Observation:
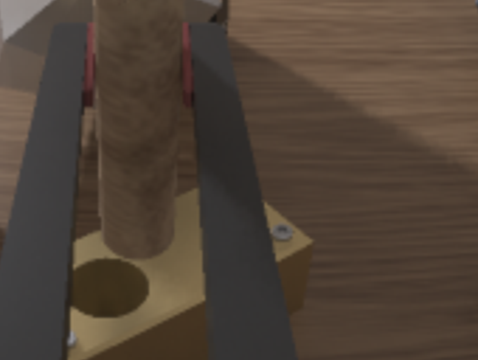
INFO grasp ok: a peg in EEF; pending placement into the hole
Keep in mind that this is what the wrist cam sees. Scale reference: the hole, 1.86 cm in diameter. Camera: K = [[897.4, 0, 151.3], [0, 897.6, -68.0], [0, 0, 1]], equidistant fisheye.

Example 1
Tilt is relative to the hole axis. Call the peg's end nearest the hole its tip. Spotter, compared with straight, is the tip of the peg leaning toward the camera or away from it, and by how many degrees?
Away from the camera, 6°

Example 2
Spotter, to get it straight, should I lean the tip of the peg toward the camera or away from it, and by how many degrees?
Toward the camera, 6°

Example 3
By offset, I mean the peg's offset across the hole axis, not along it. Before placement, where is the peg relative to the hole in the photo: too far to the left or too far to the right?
It's too far to the right.

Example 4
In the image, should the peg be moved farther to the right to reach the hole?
No
